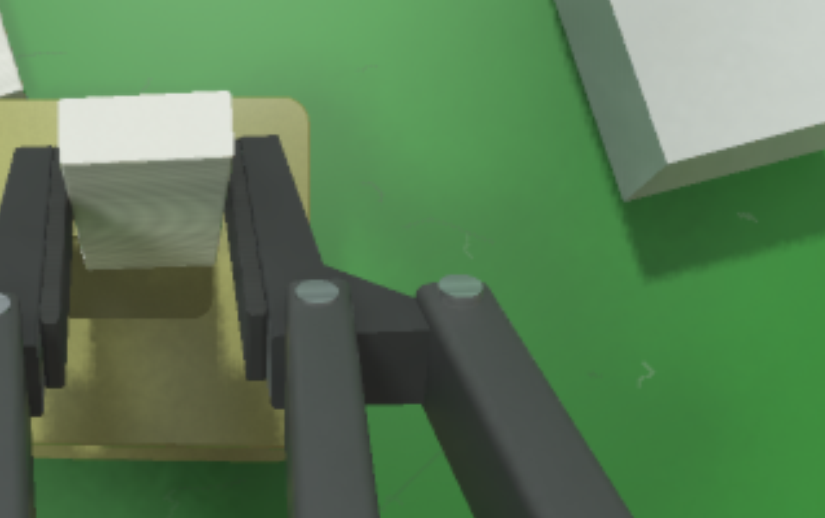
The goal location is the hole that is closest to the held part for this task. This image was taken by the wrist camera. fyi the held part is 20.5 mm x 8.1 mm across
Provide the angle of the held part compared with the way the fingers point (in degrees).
45°
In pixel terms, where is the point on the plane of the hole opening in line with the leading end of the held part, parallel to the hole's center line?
(152, 253)
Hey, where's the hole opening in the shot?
(132, 276)
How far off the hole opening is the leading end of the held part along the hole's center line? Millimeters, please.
Hard to tell when looking along the axis: probably 0 to 21 mm. A side view would settle it.
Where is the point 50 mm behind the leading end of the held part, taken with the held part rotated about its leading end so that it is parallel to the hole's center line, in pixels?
(130, 150)
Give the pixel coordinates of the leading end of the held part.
(149, 242)
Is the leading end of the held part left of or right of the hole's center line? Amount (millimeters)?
right, 3.2 mm
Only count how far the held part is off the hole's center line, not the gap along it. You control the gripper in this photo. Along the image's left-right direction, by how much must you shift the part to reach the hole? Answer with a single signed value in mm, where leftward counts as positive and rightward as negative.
+3.2 mm
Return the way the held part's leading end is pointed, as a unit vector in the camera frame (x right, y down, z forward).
[0.07, 0.20, 0.98]
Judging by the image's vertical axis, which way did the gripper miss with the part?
Up
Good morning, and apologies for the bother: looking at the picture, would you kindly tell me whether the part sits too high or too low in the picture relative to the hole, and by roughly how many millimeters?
Too high, by 3.8 mm
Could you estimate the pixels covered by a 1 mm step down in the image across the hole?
6.1
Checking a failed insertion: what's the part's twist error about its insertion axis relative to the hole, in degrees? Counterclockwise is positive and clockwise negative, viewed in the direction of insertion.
3°
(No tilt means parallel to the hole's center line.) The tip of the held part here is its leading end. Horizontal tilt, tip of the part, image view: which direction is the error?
Left
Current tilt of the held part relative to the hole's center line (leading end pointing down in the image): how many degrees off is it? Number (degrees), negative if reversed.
+1
